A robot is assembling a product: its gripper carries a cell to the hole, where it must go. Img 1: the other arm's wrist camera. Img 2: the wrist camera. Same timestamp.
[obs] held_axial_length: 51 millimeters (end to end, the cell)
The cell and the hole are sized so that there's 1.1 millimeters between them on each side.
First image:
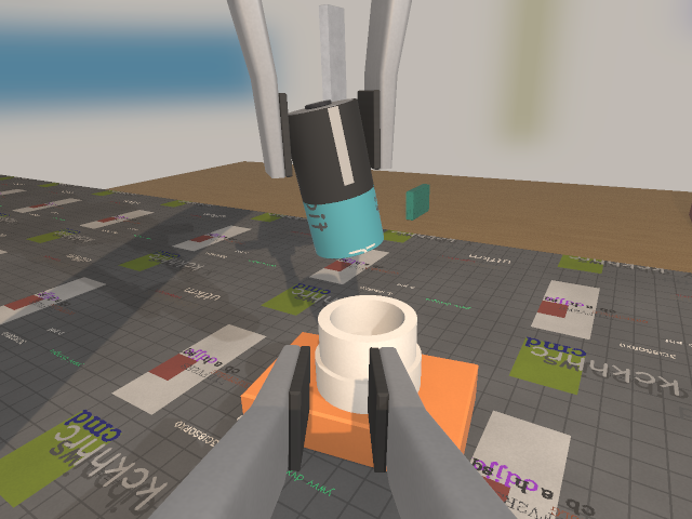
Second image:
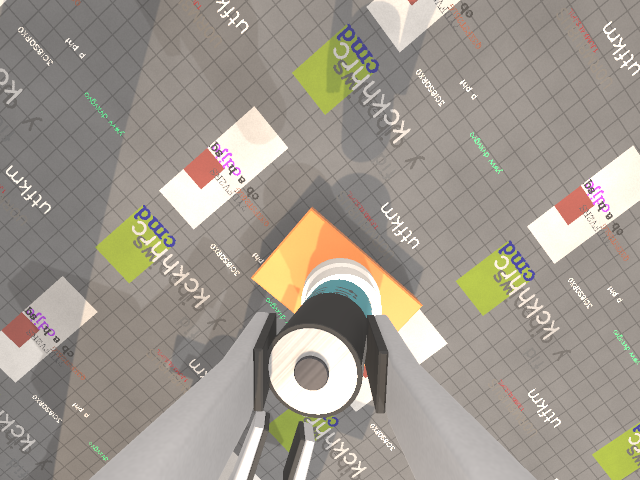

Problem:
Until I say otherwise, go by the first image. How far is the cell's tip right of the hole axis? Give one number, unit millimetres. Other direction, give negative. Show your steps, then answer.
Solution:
Tip at (349, 244), hole at (367, 316)
Gap along the axis ≈ 25.8 mm
Pushed straight in, it lands at (351, 306)
Its miss has a component of 15.3 px left
Scale that way ≈ 2.59 px/mm
Offset = 15.3 / 2.59 = 5.9 mm
Answer: -5.9
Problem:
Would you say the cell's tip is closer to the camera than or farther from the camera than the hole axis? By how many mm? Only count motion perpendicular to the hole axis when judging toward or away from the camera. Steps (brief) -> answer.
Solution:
The first image: tip at (349, 244), hole at (367, 316)
The second image: tip at (339, 310), hole at (342, 312)
Let g be the gap along the axis, d the offset away from the first image's camera, and s the offset to the right in the first image
s ≈ -5.9 mm
In the first image it looks 26.6 mm out along the axis: 0.88 g + 0.47 d + 0.01 s = 26.6
In the second image it looks -0.6 mm out along the axis: 0.34 g - 0.83 d + 0.44 s = -0.6
Solving: g = 25.9 mm, d = 8.2 mm
Answer: 8.2 mm farther
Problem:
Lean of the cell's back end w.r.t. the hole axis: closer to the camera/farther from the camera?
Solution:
closer
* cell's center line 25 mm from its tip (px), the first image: (335, 179)
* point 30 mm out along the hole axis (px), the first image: (366, 240)
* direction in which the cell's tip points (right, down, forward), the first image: [0.21, 0.90, 0.38]
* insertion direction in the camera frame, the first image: [0.03, 0.93, 0.35]
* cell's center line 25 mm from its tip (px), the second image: (328, 334)
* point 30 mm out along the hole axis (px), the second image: (346, 338)
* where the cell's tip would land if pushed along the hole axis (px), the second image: (336, 292)
